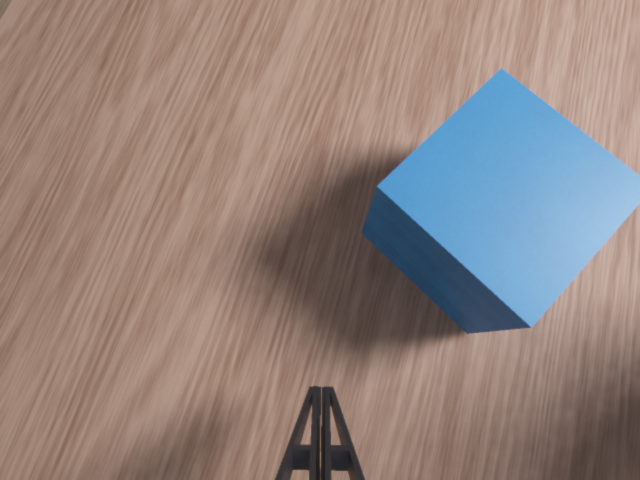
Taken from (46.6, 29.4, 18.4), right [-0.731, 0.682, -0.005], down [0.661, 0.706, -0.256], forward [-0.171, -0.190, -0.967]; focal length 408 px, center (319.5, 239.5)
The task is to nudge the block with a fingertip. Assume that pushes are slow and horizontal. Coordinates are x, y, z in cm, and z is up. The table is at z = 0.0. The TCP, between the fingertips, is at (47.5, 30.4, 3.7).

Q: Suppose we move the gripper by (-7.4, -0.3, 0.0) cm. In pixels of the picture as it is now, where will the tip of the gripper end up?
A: (460, 240)

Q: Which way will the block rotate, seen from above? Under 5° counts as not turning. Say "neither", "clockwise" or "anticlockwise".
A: neither
